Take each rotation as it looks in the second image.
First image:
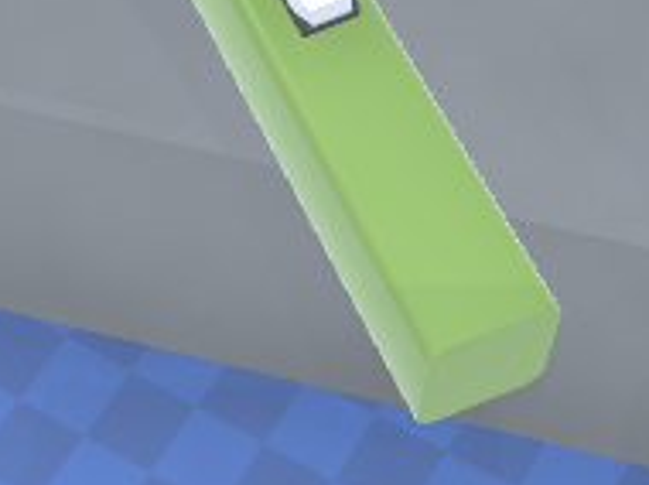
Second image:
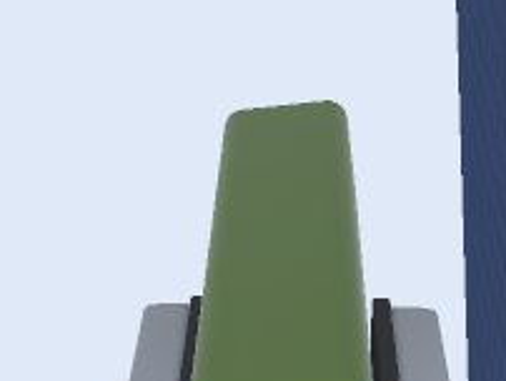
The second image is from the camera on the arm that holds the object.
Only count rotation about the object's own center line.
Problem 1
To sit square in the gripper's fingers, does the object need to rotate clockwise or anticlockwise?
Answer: clockwise
